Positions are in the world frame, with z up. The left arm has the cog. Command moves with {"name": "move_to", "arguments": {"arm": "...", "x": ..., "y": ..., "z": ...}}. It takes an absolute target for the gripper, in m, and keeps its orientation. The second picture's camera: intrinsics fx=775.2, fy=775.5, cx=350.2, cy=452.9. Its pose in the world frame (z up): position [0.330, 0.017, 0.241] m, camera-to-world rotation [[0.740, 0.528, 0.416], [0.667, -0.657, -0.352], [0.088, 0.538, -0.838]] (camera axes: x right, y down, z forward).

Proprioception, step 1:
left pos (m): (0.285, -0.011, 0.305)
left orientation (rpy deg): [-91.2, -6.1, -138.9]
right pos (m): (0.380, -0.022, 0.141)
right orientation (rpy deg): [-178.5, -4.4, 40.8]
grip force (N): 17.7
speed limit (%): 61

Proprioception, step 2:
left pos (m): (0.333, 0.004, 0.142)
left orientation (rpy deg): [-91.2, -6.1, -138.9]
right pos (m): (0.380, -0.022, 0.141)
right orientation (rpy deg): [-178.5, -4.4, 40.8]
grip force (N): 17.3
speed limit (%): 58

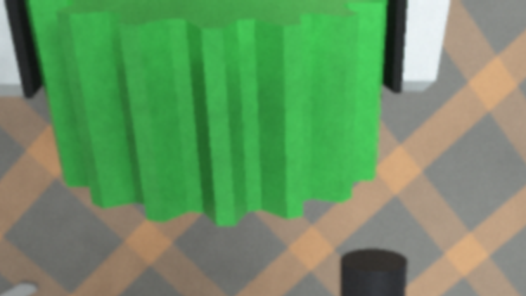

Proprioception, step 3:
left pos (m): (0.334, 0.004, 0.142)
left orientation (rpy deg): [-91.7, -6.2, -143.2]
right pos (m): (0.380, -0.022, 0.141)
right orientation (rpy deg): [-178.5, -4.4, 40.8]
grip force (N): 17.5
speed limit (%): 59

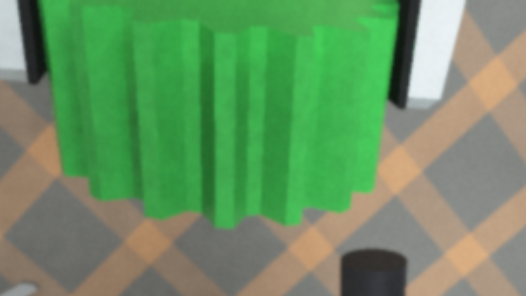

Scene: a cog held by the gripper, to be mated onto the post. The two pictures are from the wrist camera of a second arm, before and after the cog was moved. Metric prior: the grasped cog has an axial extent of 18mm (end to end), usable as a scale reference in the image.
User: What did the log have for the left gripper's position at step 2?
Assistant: (0.333, 0.004, 0.142)
